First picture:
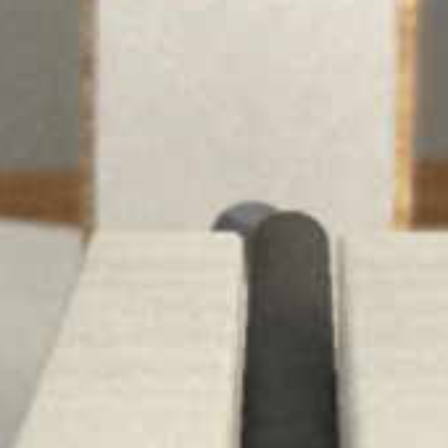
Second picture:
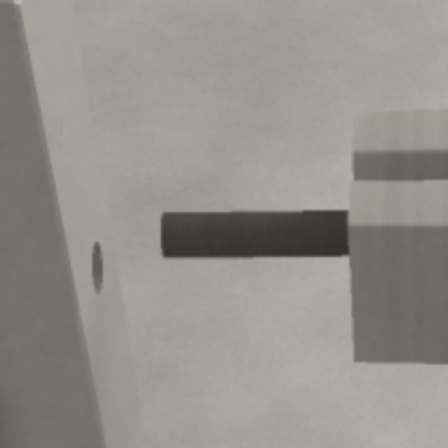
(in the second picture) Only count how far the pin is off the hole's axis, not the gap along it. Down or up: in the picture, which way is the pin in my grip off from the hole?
up

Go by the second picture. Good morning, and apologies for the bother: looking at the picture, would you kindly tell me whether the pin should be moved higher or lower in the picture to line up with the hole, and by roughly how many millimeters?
Lower, by 4.3 mm

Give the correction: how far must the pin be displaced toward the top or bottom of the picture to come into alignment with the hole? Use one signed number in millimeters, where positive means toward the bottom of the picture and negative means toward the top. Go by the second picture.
+4.3 mm
